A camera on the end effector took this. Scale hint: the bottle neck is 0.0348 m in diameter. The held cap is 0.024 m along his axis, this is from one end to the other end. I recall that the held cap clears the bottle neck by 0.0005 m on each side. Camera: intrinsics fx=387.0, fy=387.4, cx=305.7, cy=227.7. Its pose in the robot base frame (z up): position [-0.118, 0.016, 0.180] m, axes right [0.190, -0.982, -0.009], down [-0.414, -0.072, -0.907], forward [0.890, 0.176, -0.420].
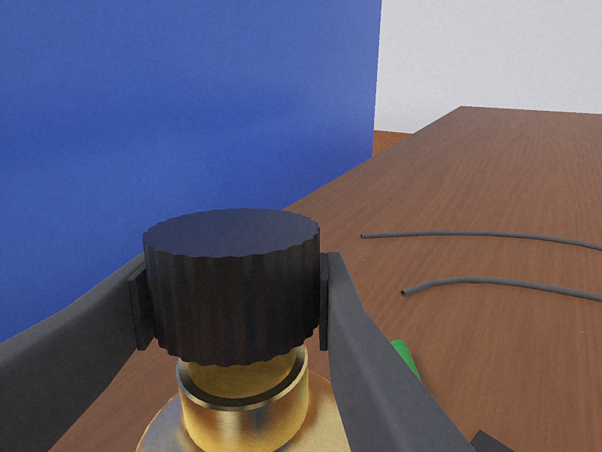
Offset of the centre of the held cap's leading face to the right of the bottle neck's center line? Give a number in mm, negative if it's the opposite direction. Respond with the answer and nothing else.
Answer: 0.1

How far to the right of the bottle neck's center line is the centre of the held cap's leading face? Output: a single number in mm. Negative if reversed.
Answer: 0.1

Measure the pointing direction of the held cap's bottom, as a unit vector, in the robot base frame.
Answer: [-0.15, -0.02, -0.99]

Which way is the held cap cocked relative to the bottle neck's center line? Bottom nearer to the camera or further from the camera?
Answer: nearer

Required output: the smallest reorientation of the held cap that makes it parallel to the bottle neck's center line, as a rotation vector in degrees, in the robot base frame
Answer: [1, -9, 0]

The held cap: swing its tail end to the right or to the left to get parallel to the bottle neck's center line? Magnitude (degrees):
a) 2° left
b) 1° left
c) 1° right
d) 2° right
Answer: a

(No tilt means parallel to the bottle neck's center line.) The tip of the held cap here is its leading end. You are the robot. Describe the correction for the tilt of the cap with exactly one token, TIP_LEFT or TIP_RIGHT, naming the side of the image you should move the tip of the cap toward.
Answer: TIP_RIGHT

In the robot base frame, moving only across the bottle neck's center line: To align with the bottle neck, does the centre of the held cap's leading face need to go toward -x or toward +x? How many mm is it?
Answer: +x, 0.1 mm
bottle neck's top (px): [242, 354]
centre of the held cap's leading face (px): [239, 317]
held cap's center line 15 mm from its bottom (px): [236, 262]
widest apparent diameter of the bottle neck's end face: 128 px
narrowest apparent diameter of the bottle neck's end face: 88 px
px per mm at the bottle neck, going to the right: 3.8
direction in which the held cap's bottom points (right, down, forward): [0.00, 0.96, 0.28]
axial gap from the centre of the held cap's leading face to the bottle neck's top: 12.5 mm
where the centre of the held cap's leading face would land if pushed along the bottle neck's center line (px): [243, 355]
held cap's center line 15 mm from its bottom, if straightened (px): [234, 266]
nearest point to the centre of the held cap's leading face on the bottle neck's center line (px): [239, 317]
